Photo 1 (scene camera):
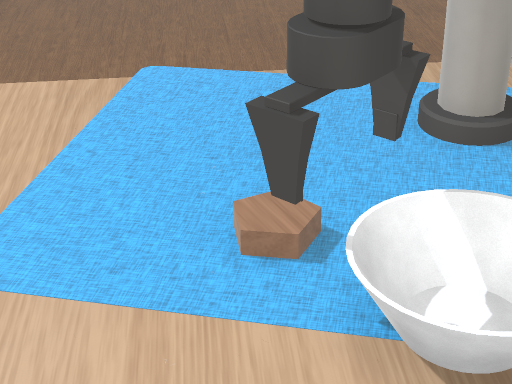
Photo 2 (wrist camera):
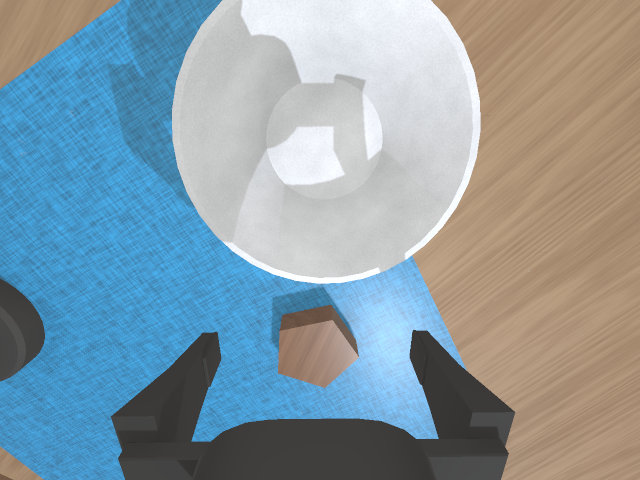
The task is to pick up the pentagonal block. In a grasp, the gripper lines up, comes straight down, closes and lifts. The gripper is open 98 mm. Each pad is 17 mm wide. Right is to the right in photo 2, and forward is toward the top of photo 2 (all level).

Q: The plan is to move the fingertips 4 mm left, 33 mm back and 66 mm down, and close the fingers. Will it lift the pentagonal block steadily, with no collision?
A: Yes.

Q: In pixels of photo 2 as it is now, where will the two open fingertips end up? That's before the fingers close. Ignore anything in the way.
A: (245, 321) and (376, 320)

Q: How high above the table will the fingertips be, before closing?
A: 7 mm

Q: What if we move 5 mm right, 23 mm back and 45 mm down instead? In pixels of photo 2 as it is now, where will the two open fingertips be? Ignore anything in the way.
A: (250, 328) and (395, 326)

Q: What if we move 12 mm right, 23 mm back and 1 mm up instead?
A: (246, 382) and (428, 380)

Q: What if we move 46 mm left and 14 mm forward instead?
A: (124, 322) and (322, 320)
